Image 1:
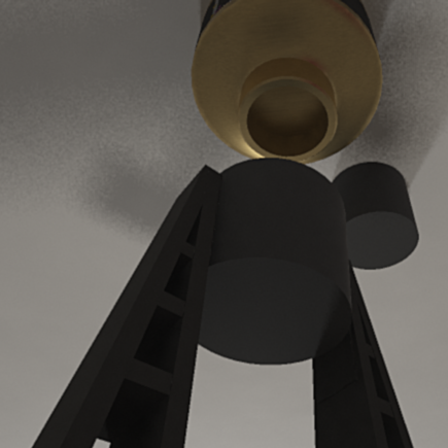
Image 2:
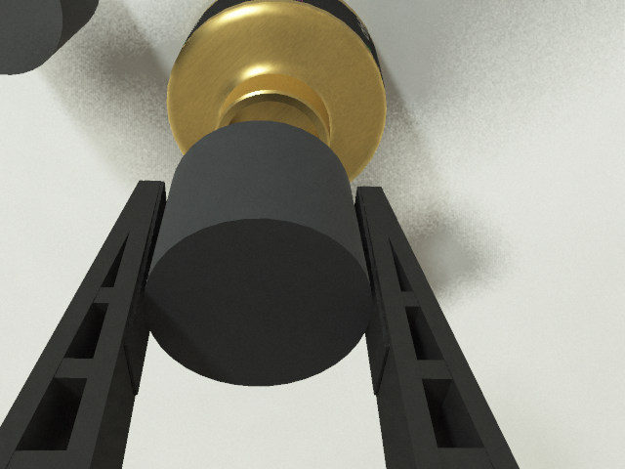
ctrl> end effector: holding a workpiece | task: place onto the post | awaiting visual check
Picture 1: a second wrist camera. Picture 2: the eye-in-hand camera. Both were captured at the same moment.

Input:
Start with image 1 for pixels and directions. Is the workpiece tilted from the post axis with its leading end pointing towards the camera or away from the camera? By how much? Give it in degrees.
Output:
Away, 3°
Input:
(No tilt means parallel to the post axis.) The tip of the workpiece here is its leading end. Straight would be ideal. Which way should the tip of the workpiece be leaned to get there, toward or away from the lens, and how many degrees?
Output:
Toward the lens, 3°
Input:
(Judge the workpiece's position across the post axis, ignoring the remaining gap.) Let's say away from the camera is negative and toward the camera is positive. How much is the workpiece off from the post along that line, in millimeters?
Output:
-4.0 mm
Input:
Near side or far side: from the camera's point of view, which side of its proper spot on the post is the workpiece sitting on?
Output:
Far side
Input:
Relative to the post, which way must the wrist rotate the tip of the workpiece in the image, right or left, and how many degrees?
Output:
Left, 3 degrees
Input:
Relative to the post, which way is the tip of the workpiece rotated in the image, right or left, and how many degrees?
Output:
Right, 3 degrees
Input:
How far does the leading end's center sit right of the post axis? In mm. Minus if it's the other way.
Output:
-3.4
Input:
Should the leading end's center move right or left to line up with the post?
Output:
Right
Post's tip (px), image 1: (287, 123)
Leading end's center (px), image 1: (273, 216)
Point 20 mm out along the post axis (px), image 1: (287, 168)
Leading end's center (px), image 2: (261, 201)
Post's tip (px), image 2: (271, 146)
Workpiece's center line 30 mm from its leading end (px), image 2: (259, 310)
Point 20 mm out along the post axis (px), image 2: (265, 189)
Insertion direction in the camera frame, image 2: [0.02, -0.57, 0.82]
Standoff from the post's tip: 33.3 mm
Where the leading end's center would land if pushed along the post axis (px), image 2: (273, 126)
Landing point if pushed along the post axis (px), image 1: (275, 135)
